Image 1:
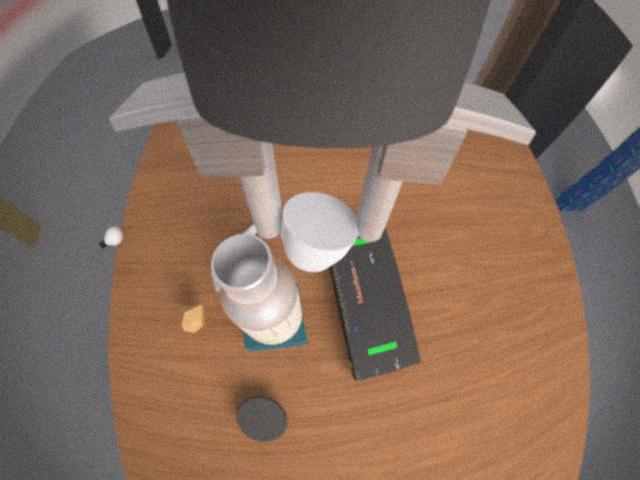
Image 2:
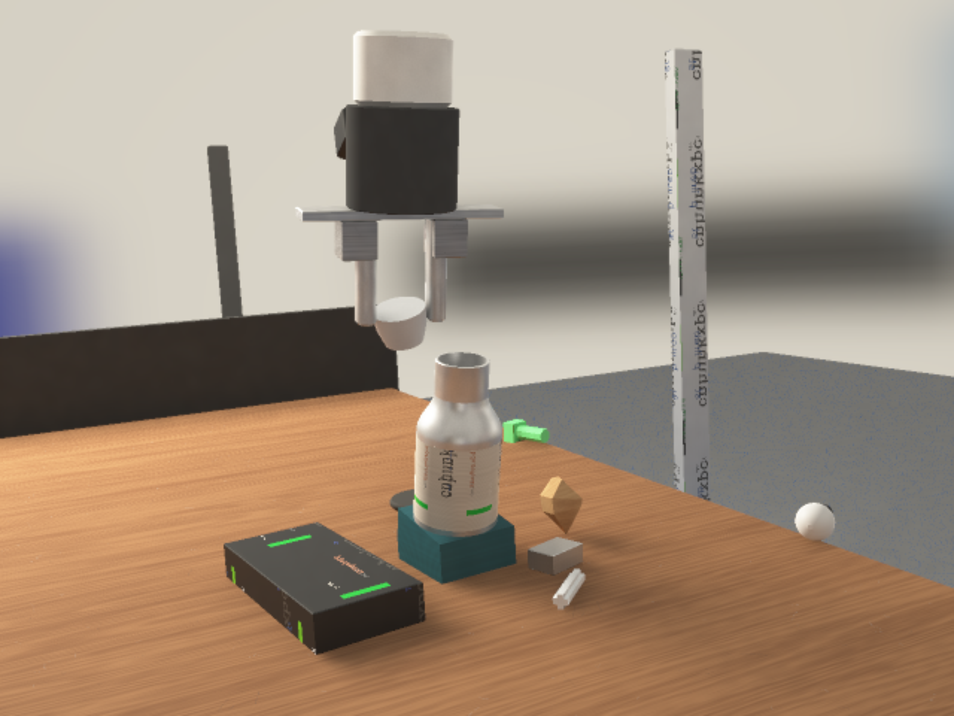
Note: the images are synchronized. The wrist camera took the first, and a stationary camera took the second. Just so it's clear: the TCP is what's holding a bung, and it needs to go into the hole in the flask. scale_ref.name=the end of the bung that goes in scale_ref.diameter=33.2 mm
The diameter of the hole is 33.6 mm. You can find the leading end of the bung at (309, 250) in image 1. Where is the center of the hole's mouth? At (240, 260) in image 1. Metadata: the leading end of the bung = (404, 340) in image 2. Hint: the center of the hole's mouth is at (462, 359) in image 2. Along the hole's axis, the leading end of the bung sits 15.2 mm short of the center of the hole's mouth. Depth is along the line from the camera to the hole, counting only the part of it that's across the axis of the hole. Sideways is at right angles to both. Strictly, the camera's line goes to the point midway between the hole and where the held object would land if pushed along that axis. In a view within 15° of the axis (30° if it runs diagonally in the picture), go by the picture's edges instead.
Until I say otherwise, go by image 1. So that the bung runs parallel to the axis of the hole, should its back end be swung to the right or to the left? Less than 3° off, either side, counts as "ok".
left
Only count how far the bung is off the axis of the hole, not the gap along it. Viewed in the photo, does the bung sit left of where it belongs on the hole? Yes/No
No
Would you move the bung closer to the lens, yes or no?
No
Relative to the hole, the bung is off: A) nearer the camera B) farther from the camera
A
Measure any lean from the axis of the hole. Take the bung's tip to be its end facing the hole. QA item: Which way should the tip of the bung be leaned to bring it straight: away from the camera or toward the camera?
The tip should be leaned 2.5° away from the camera.
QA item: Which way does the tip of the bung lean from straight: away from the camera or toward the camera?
The tip leans 2.5° toward the camera.
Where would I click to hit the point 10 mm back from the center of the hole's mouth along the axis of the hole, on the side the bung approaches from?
(235, 251)
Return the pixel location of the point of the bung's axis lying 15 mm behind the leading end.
(317, 231)
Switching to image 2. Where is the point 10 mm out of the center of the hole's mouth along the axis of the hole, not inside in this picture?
(463, 345)
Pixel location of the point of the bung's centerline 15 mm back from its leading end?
(400, 320)
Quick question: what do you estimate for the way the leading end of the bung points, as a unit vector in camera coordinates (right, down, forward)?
[0.13, 0.86, 0.49]
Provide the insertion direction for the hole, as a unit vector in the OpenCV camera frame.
[-0.05, 0.95, 0.29]
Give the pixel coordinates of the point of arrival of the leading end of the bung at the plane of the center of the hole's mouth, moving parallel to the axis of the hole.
(404, 362)
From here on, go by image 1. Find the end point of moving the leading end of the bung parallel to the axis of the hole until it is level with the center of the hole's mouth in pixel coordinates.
(310, 263)
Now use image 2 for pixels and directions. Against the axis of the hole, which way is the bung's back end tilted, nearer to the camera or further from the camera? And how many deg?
12.4° nearer
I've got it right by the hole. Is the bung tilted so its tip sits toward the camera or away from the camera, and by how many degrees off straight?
Tip away from the camera, 12.4°
